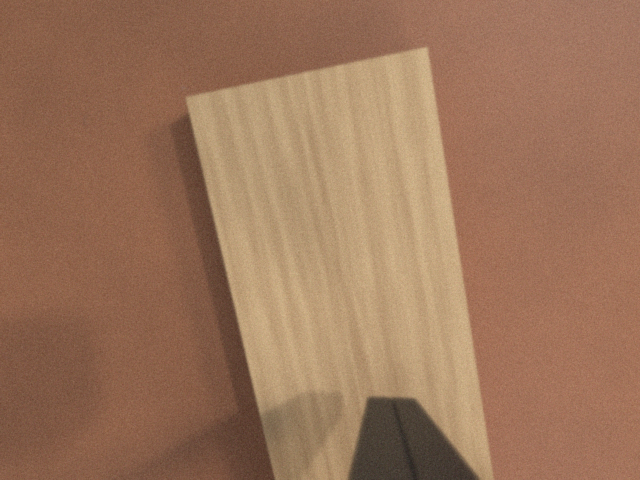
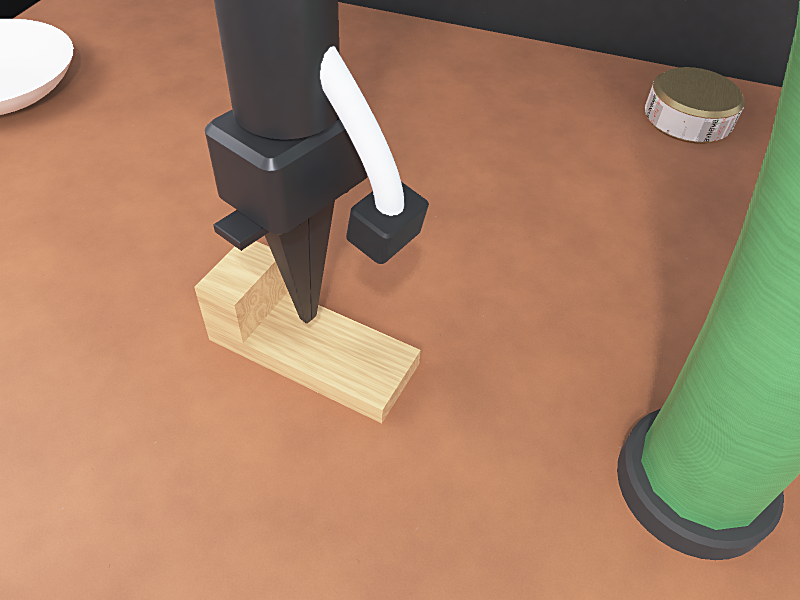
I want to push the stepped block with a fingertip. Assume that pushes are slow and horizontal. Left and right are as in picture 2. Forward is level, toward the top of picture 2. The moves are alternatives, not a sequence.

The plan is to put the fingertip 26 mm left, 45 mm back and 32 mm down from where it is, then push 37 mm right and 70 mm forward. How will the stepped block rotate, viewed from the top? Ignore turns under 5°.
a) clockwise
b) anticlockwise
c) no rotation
b

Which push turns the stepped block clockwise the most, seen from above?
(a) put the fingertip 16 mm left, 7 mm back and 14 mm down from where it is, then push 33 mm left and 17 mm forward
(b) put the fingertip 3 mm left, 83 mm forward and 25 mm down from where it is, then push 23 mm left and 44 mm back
(a)

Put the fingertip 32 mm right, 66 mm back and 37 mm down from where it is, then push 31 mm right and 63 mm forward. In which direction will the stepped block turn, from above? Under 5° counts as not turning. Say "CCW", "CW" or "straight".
CCW

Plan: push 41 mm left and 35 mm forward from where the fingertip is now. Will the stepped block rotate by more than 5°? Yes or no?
No

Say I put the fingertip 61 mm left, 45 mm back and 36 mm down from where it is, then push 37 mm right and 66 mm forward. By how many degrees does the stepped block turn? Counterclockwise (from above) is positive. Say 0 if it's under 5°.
-21

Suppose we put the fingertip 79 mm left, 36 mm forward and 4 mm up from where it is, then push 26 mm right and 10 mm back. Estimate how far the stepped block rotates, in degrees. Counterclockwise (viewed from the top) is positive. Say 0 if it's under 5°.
0

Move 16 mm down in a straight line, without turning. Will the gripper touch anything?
No

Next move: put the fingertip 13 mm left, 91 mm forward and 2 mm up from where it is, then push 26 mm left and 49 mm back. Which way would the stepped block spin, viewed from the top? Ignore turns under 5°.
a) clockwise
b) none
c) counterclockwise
c
